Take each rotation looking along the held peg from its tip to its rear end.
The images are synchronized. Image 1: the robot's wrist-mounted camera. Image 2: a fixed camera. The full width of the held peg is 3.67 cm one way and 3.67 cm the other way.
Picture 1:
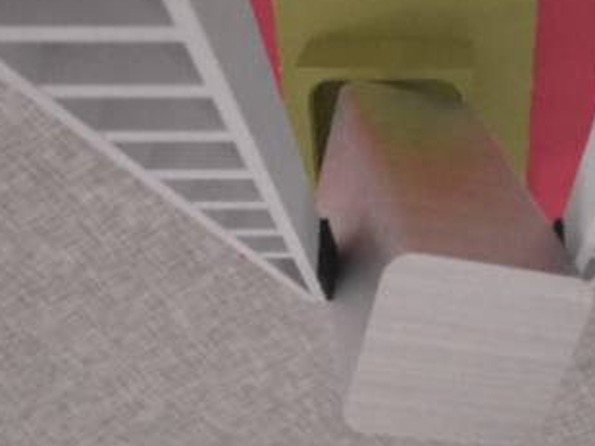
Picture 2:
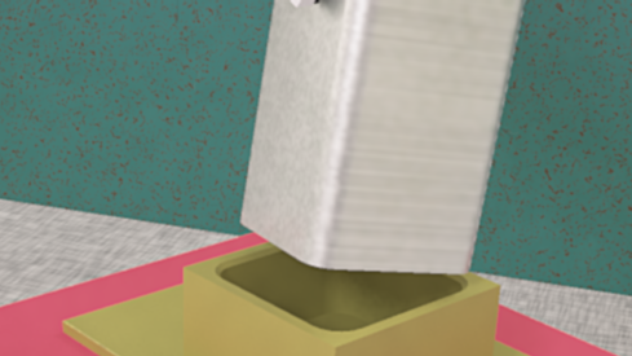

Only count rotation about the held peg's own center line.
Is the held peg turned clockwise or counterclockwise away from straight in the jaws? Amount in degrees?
16.0° counterclockwise
